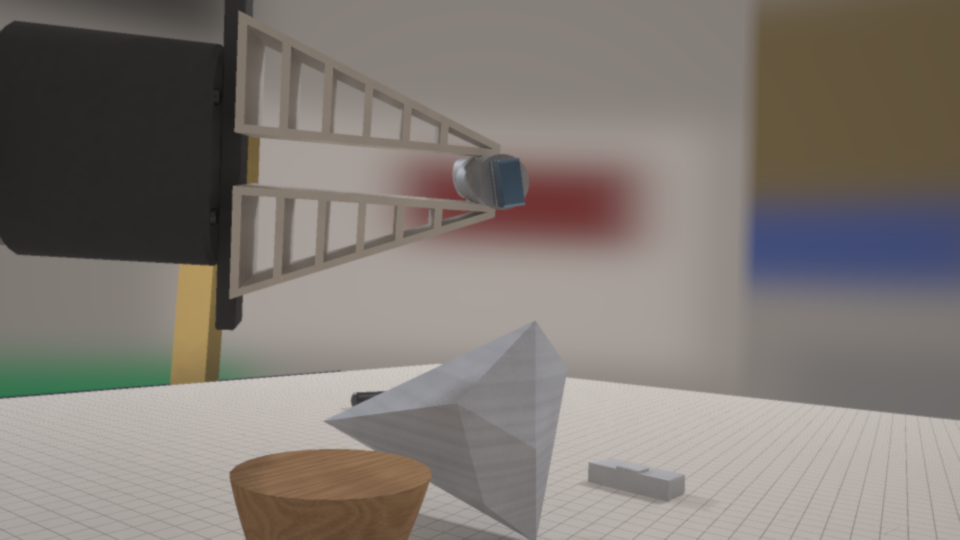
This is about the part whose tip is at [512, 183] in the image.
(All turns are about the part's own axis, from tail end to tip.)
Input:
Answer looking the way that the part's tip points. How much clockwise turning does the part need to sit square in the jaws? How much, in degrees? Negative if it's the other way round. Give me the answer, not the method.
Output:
-13

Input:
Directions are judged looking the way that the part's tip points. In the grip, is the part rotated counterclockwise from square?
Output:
no

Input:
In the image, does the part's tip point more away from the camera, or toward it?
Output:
toward
